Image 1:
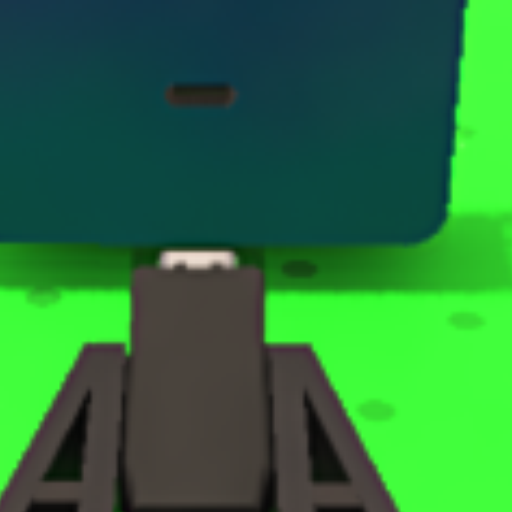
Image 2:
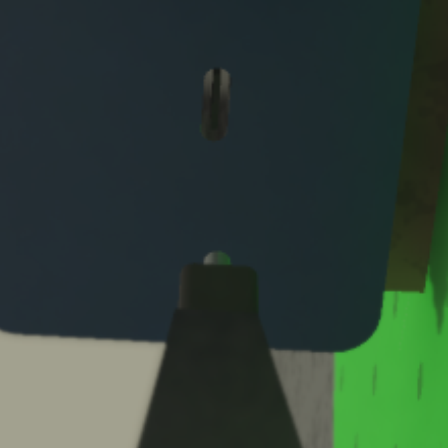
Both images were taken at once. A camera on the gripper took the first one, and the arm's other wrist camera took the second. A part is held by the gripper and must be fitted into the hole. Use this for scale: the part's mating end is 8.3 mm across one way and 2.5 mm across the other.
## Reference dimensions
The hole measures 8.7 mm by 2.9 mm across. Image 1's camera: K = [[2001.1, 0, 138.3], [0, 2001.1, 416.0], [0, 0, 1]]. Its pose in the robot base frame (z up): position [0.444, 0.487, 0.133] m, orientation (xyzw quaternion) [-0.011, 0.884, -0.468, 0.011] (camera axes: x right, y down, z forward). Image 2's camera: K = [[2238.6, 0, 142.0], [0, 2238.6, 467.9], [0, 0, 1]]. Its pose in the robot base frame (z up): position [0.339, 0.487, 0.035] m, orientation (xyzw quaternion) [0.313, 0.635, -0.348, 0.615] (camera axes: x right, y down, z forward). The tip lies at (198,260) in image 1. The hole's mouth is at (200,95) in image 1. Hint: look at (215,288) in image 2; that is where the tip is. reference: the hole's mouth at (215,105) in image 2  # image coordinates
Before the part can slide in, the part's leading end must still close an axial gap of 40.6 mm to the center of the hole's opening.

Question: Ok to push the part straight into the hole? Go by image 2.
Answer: Yes. It's lined up and straight, so push it straight in.
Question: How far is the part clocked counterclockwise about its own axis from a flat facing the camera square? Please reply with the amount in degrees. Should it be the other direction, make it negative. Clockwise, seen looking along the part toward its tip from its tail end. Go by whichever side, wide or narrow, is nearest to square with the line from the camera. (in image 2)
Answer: -3.5
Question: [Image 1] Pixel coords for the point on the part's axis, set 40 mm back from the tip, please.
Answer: (196,482)
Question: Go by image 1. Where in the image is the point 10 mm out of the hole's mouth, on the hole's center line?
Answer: (199,131)
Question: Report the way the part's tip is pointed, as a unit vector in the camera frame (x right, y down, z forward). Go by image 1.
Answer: [0.03, -0.56, 0.83]
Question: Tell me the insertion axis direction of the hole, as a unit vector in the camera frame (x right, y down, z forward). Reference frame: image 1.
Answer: [0.03, -0.56, 0.83]
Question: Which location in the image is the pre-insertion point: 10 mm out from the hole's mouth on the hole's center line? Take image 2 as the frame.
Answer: (215,145)
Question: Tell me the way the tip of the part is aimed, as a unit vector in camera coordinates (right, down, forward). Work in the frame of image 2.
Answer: [0.03, -0.56, 0.83]
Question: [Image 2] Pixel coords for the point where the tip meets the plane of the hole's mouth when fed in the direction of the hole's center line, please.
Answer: (216,105)
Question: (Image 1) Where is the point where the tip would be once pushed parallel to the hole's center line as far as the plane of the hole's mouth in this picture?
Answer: (200,95)
